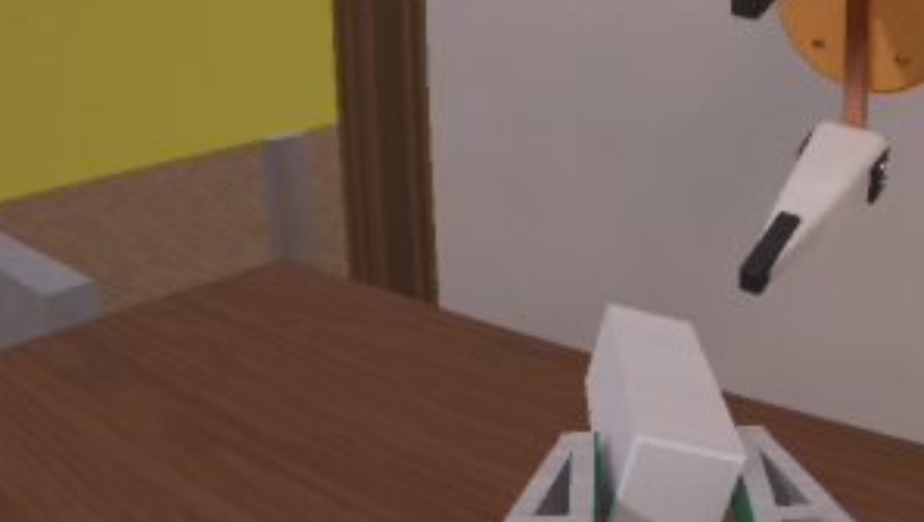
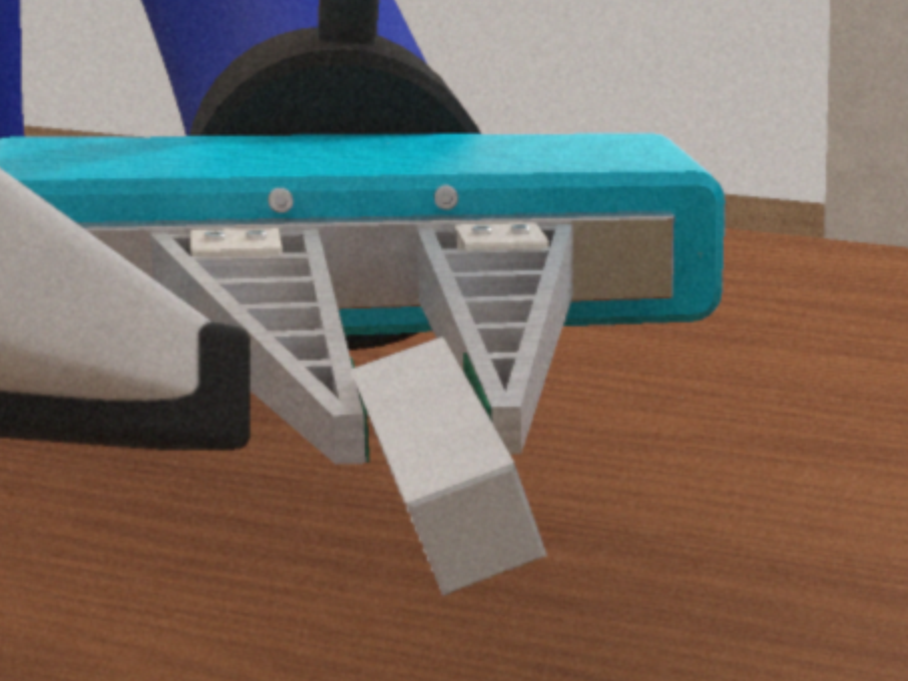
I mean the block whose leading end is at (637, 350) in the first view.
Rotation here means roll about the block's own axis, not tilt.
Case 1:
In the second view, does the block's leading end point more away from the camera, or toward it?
Toward
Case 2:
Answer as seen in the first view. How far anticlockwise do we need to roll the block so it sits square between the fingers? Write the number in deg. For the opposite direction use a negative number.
17.5
